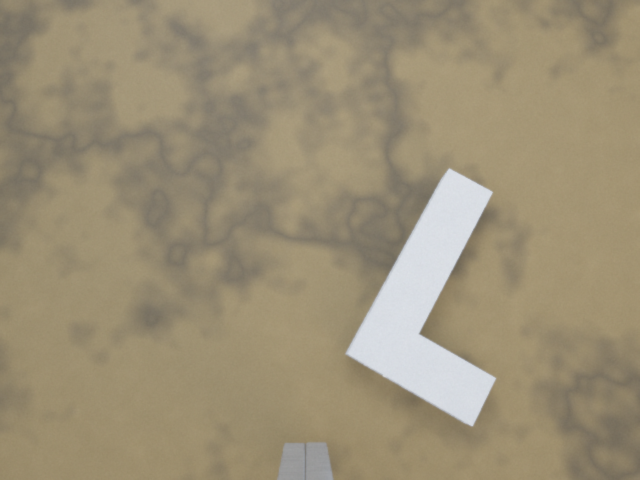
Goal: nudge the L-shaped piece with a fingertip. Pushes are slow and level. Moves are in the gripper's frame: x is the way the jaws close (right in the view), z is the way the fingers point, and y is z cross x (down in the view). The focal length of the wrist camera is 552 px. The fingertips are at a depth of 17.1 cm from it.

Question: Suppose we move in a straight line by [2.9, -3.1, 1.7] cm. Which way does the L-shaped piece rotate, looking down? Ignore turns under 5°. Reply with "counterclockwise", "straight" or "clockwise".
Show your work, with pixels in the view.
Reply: The push goes from [305, 460] to [393, 345].
In the view, it goes mostly up.
The center of mass is at [425, 301].
The push's line passes through the center of mass.
Pushing up, through the center of mass, slides it with almost no turn.
Answer: straight
